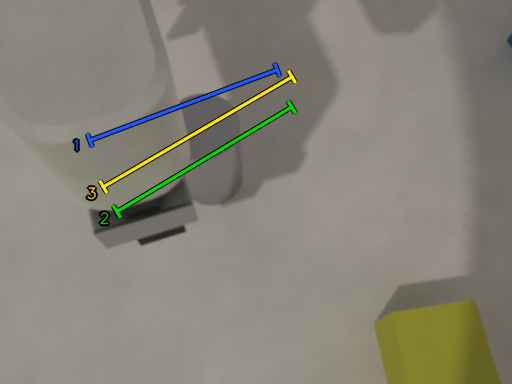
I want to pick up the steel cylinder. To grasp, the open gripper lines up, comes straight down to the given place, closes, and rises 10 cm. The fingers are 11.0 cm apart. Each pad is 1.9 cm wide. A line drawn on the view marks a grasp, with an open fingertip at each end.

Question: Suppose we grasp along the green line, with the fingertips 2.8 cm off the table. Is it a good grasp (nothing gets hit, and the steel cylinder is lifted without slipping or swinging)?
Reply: Yes.
